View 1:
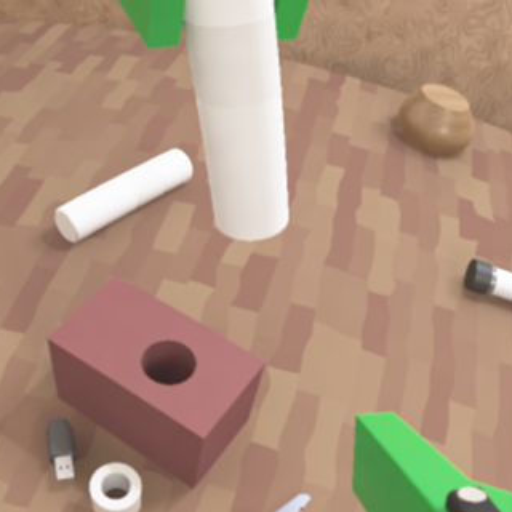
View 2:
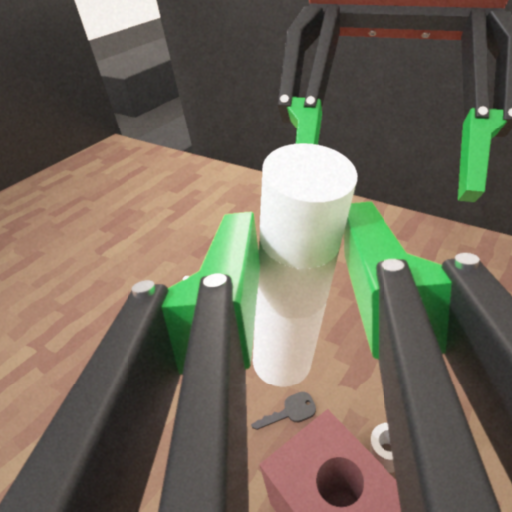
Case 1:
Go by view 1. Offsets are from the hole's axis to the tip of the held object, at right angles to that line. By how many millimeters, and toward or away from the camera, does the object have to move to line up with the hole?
1.1 mm away from the camera.
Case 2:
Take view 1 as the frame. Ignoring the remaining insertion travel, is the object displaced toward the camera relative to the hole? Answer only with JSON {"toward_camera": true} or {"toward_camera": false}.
{"toward_camera": true}
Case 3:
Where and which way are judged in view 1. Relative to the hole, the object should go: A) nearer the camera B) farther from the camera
B
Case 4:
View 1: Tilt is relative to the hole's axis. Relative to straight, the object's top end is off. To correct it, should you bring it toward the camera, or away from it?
toward
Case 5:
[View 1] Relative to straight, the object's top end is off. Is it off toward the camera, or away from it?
away
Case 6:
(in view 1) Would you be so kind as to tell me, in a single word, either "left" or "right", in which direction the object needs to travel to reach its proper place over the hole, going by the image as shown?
left
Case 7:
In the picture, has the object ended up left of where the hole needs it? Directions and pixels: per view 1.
No
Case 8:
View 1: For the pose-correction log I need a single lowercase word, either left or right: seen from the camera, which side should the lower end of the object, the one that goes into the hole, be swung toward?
left
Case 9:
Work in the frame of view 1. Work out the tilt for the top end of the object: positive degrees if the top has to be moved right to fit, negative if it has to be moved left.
+12°
